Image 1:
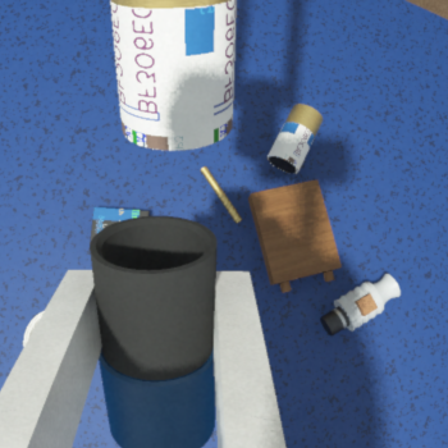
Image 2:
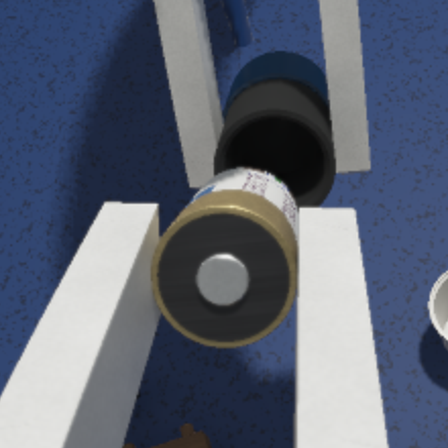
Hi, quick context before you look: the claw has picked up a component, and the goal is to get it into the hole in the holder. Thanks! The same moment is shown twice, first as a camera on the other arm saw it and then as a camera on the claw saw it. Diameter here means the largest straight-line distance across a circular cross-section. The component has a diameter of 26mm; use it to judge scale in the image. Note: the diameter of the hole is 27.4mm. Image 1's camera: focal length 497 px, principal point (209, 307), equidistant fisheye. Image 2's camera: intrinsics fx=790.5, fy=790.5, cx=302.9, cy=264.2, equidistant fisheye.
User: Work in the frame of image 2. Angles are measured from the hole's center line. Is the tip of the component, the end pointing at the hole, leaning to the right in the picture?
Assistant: Yes
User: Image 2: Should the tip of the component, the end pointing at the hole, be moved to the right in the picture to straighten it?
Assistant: No
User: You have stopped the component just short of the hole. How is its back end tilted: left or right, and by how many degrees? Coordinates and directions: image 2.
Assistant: Left, 2°
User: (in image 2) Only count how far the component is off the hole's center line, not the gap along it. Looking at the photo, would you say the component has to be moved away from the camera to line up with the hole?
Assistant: No
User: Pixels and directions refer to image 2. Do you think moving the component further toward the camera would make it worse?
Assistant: No
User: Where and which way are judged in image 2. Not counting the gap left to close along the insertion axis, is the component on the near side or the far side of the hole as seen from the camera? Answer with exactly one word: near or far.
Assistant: far
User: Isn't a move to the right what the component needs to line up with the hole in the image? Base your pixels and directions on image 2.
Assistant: Yes
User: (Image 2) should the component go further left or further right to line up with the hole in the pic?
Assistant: further right
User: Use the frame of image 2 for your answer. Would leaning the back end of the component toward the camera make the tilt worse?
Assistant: Yes
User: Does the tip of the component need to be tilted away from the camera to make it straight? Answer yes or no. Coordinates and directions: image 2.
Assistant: no
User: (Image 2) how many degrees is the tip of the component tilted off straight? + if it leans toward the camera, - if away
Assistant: -13°
